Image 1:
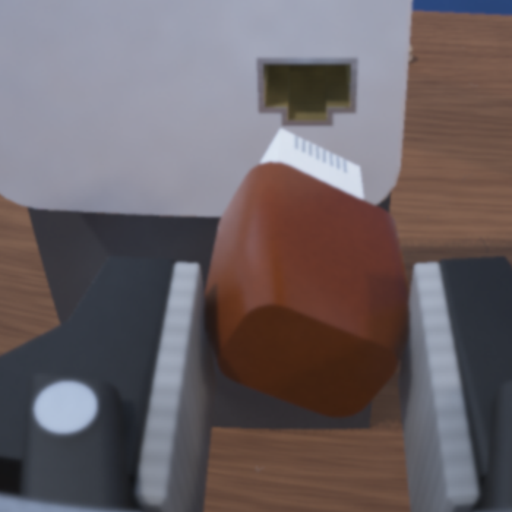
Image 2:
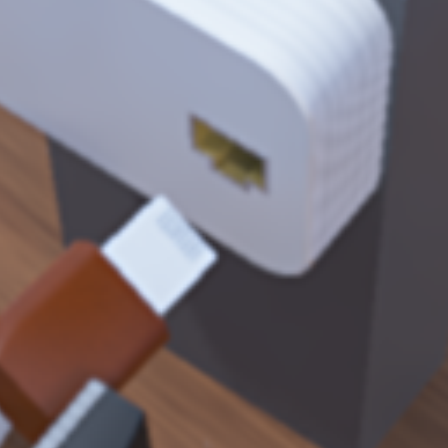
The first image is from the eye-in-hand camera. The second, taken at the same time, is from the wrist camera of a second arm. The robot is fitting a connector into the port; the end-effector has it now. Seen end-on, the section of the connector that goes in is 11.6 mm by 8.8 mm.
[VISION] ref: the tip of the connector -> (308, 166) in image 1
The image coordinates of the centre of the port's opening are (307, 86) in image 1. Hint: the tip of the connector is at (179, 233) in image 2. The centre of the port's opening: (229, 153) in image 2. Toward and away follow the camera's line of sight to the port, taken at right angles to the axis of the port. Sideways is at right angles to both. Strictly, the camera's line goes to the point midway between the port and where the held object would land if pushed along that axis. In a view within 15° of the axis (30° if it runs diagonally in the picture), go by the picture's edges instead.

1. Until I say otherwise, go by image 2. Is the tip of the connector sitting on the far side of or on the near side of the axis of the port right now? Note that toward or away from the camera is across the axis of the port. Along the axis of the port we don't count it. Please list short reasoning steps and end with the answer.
Image 2: tip at (179, 233), port at (229, 153)
Image 1: tip at (308, 166), port at (307, 86)
Let g be the gap along the axis, d the offset away from image 2's camera, and s the offset to the right in image 2
s ≈ 2.2 mm
In image 2 it looks 13.0 mm out along the axis: 0.89 g + 0.46 d = 13.0
In image 1 it looks 10.6 mm out along the axis: 0.5 g + 0.79 d + 0.34 s = 10.6
Solving: g = 12.1 mm, d = 4.8 mm
=> far side
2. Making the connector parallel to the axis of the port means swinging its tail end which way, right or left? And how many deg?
4° right
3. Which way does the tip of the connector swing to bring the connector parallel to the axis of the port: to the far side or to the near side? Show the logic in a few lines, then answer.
Tip at (179, 233)
30 mm back along its center line: (47, 364)
If it were straight, that would be at (49, 382)
The difference has a component of 10.1 px to the near side
At about 2.46 px/mm, that's 10.1 / 2.46 = 4.1 mm
Its tail end leans asin(4.1 / 30) = 8° that way, so its tip points to the far side
=> near side
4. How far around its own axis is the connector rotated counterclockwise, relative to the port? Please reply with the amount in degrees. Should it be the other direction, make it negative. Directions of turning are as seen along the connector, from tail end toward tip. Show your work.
Across its tip, its midline runs from (152, 202) to (207, 263)
Matched to the port, that would run from (147, 213) to (212, 253)
So it's rolled about 29° clockwise
=> -29
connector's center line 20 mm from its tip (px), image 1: (307, 252)
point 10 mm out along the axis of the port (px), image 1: (307, 124)
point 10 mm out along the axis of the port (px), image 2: (187, 201)
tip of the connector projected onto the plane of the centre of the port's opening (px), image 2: (230, 175)
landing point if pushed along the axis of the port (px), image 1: (308, 117)
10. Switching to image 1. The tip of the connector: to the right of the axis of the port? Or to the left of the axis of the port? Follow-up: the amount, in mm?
0.1 mm right
